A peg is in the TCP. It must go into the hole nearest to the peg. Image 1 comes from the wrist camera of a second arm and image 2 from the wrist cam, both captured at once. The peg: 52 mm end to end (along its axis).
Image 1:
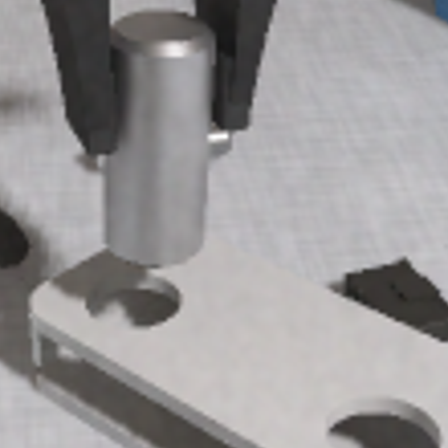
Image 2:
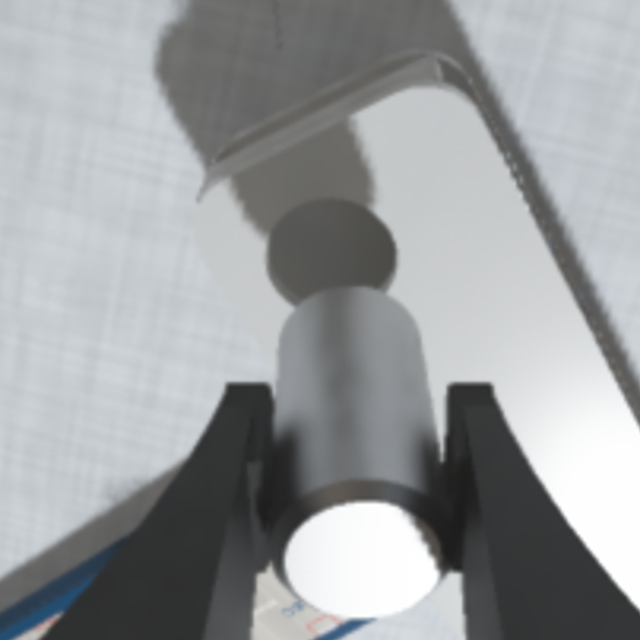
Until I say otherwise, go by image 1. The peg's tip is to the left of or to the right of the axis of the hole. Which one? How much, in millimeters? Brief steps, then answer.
Tip at (153, 245), hole at (133, 300)
Gap along the axis ≈ 17.8 mm
Pushed straight in, it lands at (155, 311)
Its miss has a component of 21.6 px to the right
Scale that way ≈ 4.32 px/mm
Offset = 21.6 / 4.32 = 5.0 mm
Answer: Right, 5.0 mm
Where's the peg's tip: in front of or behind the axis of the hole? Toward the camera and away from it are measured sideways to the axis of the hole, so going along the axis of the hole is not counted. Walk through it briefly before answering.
Image 1: tip at (153, 245), hole at (133, 300)
Image 2: tip at (349, 342), hole at (331, 259)
Let g be the gap along the axis, d the offset away from image 1's camera, and s the offset to the right in image 1
s ≈ 5.0 mm
In image 1 it looks 11.9 mm out along the axis: 0.82 g + 0.57 d - 0.01 s = 11.9
In image 2 it looks 12.8 mm out along the axis: 0.44 g - 0.88 d + 0.2 s = 12.8
Solving: g = 17.7 mm, d = -4.5 mm
Answer: In front
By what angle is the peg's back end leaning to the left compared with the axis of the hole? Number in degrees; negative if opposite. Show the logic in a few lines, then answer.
Tip at (153, 245)
50 mm back along its center line: (160, 33)
If it were straight, that would be at (148, 34)
The difference has a component of 11.8 px to the right
At about 4.99 px/mm, that's 11.8 / 4.99 = 2.4 mm
Its back end leans asin(2.4 / 50) = 3° that way, so its tip points to the left
Answer: -3
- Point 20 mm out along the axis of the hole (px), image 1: (130, 227)
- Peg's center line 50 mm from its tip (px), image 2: (363, 554)
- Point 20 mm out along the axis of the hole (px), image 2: (327, 317)
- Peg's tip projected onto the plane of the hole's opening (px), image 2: (351, 290)
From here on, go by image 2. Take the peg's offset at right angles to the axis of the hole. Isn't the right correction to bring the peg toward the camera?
Yes
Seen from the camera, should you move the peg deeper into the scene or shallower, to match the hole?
Shallower
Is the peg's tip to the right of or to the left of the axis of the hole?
Right
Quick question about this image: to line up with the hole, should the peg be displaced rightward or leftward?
It should be displaced leftward.
